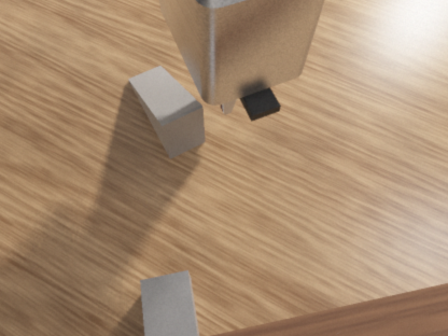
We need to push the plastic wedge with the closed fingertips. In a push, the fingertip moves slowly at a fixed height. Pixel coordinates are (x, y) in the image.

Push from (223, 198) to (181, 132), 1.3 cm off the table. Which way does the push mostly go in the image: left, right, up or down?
up

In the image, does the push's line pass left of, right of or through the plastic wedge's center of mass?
Through it

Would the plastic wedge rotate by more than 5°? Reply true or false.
false
